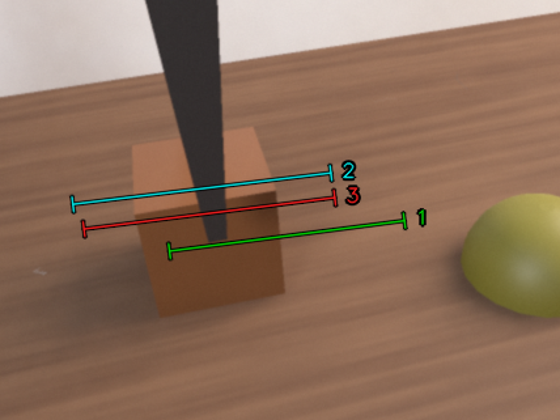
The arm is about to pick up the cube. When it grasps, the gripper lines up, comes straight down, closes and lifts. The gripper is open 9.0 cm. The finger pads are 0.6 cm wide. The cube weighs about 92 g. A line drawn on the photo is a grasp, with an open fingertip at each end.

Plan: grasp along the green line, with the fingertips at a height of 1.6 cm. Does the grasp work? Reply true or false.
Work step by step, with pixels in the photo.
Open fingertips: (169, 251) and (404, 220)
Way in: a finger hits the cube at (142, 189).
Answer: false
